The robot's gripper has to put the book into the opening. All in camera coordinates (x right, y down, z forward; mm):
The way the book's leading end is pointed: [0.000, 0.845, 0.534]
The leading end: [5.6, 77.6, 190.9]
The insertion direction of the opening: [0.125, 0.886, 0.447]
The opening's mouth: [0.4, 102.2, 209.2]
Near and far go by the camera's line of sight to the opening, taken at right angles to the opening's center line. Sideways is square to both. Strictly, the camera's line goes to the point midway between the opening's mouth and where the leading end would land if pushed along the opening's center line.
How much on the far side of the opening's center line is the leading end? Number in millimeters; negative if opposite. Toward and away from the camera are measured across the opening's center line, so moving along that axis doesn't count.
-6.4
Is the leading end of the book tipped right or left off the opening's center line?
left
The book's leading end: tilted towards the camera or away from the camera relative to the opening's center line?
away
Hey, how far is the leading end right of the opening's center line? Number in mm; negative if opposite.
8.1
